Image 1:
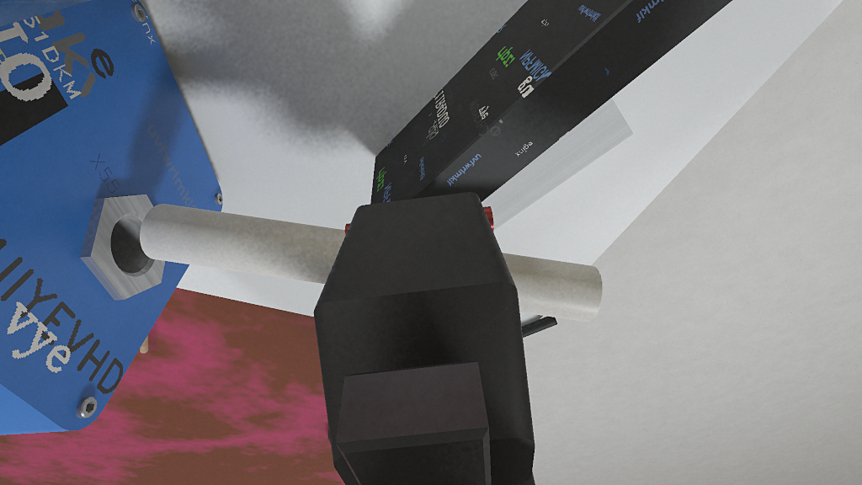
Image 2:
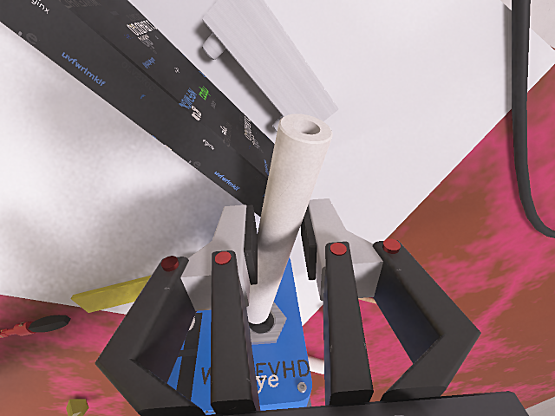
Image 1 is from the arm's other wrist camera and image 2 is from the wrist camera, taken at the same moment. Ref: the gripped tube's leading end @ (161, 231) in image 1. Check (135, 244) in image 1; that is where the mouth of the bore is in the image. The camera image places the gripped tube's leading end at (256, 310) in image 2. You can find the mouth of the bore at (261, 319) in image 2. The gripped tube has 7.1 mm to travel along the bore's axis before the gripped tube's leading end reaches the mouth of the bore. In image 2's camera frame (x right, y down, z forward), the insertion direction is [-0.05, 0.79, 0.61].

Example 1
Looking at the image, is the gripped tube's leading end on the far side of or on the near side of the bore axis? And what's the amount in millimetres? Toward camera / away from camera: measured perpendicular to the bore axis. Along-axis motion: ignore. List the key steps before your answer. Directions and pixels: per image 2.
Image 2: leading end at (256, 310), bore at (261, 319)
Image 1: leading end at (161, 231), bore at (135, 244)
Let g be the gap along the axis, d the offset away from image 2's camera, and s the offset to the right in image 2
s ≈ -2.9 mm
In image 2 it looks 4.7 mm out along the axis: 0.5 g + 0.86 d + 0.01 s = 4.7
In image 1 it looks 5.5 mm out along the axis: 0.82 g + 0.46 d + 0.34 s = 5.5
Solving: g = 7.2 mm, d = 1.3 mm
=> Far side, 1.3 mm

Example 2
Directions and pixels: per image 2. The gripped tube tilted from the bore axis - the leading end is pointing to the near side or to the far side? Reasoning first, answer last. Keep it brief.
If it were straight, the gripped tube would be seen about 32° from end-on
It's seen about 24° from end-on
Its tail end leans 32 - 24 = 8° to the near side, so its leading end points to the far side
=> Far side
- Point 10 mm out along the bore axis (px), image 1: (174, 243)
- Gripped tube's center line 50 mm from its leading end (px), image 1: (349, 258)
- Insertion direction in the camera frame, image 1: [-1.00, 0.04, -0.04]
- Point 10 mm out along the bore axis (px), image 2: (261, 309)
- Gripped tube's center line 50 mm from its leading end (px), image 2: (269, 260)
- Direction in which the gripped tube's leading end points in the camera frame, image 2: [-0.17, 0.69, 0.70]
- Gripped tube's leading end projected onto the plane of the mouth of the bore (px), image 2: (256, 317)
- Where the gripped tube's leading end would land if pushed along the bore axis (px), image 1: (133, 232)

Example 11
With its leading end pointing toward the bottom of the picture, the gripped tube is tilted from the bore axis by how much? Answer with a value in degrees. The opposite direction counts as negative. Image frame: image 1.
-10

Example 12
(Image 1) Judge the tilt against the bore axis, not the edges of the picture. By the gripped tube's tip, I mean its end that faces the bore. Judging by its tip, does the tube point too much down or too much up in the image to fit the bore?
up
